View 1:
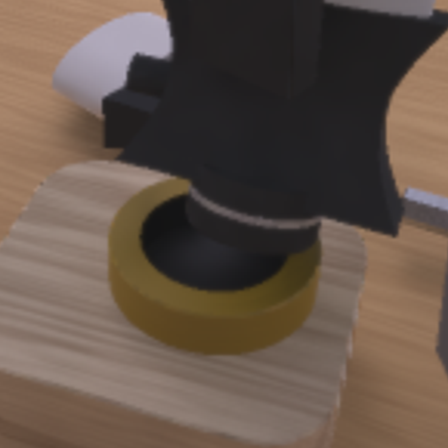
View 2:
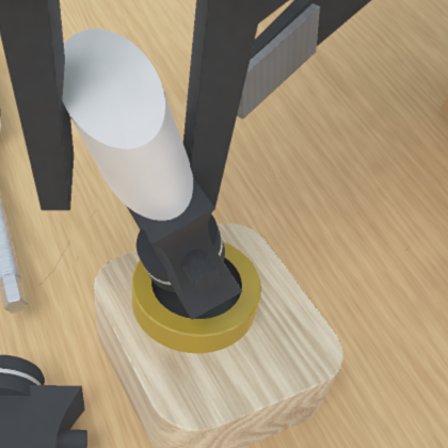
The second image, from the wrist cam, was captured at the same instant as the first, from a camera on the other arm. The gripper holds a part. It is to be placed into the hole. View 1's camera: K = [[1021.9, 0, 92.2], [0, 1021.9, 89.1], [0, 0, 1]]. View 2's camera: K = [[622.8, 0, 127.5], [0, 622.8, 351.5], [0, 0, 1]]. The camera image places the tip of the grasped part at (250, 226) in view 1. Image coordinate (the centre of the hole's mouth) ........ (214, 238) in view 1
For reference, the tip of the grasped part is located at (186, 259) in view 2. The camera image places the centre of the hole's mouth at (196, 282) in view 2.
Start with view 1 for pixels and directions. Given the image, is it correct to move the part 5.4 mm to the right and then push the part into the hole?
No. That move goes the wrong way. Tilt the part's tail end 6° to the left and 19° toward the viewer, pivoting on its tip. Shift the part 5.4 mm to the left. Then slide it straight in.
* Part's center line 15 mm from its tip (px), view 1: (269, 136)
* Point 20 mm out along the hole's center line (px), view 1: (221, 136)
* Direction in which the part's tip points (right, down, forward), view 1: [-0.15, 0.95, 0.27]
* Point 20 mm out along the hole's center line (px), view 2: (204, 228)
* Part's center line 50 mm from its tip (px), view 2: (121, 116)
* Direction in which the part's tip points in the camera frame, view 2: [0.33, 0.43, 0.84]
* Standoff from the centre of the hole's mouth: 3.5 mm
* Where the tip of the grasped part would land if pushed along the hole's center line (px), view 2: (185, 268)
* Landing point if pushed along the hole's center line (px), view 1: (248, 243)

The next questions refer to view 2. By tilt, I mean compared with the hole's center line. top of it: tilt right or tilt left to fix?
right

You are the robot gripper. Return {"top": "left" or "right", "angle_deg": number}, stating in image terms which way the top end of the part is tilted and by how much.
{"top": "left", "angle_deg": 18}
